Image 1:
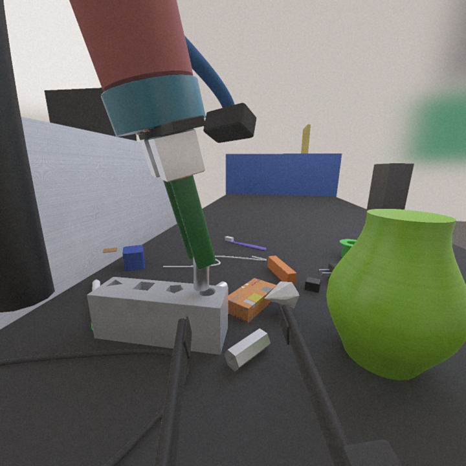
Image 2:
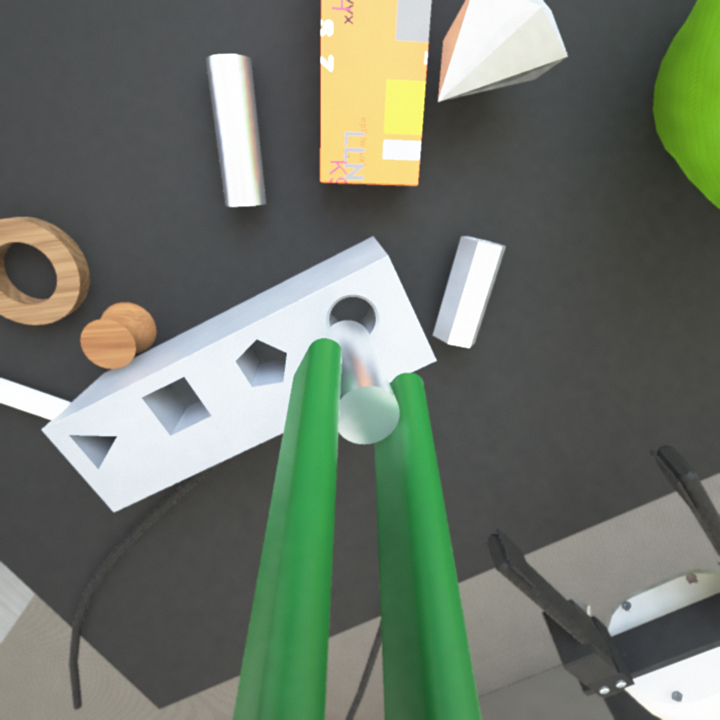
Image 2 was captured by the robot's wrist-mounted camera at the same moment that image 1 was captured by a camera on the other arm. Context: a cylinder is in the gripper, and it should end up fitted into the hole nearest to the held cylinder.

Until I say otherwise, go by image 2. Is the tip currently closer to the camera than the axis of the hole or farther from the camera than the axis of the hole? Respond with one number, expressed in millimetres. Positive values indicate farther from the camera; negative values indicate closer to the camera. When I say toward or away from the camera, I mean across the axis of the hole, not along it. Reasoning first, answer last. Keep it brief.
Image 2: tip at x=346, y=342, hole at x=352, y=320
Image 1: tip at x=201, y=287, hole at x=206, y=291
Let g be the gap along the axis, d the offset away from image 2's camera, and s the offset to the right in image 2
s ≈ -3.3 mm
In image 2 it looks 7.1 mm out along the axis: 0.29 g + 0.96 d + 0.03 s = 7.1
In image 1 it looks 4.8 mm out along the axis: 0.87 g - 0.41 d - 0.27 s = 4.8
Solving: g = 7.0 mm, d = 5.4 mm
So: 5.4

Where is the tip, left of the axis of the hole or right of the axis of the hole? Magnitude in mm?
3.3 mm left

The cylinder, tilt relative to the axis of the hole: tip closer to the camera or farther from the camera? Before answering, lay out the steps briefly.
If it were straight, the cylinder would be seen about 20° from end-on
It's seen about 21° from end-on
Its tail end leans 21 - 20 = 1° farther from the camera, so its tip points closer to the camera
So: Closer

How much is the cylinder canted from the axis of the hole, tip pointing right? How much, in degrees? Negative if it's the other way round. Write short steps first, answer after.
Tip at x=346, y=342
50 mm back along its center line: x=366, y=413
If it were straight, that would be at x=355, y=410
The difference has a component of 9.9 px right
At about 4.03 px/mm, that's 9.9 / 4.03 = 2.5 mm
Its tail end leans asin(2.5 / 50) = 3° that way, so its tip points left
So: -3
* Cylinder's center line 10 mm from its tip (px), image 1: x=201, y=278
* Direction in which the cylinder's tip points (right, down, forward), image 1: [-0.04, 0.95, 0.31]
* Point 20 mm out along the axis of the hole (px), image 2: x=356, y=339
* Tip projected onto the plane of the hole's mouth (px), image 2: x=346, y=336
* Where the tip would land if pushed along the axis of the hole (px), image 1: x=201, y=293
